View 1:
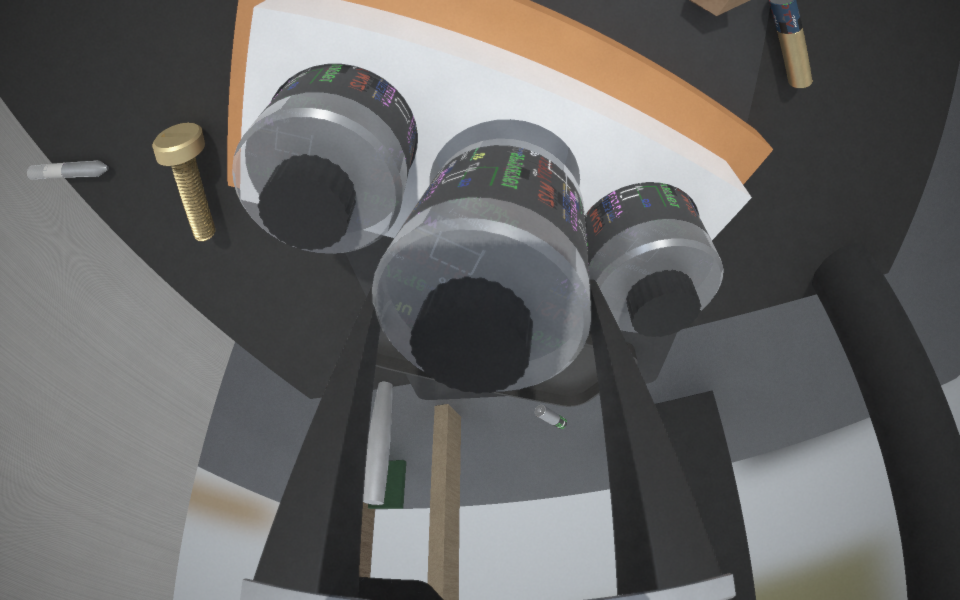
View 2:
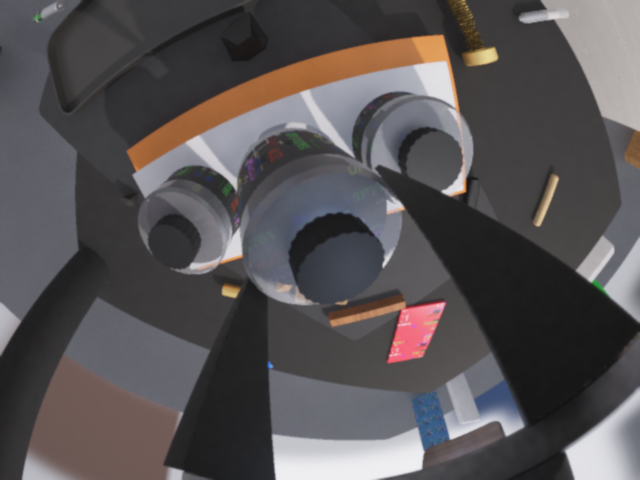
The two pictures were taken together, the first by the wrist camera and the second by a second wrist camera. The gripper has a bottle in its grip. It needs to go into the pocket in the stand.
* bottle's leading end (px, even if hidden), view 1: (506, 210)
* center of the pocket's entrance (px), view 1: (505, 186)
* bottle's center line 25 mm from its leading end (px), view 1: (498, 242)
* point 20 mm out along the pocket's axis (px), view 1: (507, 216)
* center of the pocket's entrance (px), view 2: (292, 172)
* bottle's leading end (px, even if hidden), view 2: (290, 179)
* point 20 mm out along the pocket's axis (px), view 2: (291, 183)
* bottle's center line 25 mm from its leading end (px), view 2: (301, 198)
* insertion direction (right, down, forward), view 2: [-0.04, -0.55, 0.83]
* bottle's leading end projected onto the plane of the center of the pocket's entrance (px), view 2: (292, 171)
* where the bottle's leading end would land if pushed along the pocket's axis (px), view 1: (504, 188)

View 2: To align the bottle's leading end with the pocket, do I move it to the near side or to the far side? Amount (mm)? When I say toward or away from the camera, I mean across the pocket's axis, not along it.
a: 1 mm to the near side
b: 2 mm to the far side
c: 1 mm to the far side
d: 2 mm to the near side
c

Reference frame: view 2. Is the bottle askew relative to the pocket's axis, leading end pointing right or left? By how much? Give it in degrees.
16 deg left

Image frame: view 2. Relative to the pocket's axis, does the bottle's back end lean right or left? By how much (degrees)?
16 deg right

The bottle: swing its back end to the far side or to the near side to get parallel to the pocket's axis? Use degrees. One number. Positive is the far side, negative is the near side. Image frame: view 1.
13

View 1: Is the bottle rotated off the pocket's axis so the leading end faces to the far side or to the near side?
far side

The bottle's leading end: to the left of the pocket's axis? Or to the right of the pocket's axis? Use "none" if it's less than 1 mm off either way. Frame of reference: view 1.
none
